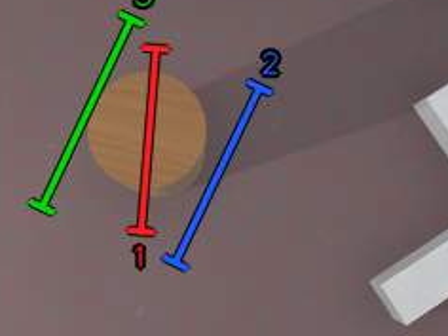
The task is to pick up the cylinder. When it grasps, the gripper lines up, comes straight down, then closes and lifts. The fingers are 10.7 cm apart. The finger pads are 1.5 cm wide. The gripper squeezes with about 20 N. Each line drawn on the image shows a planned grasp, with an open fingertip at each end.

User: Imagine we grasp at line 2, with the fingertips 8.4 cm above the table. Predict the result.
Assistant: The fingers miss it, and close on air.
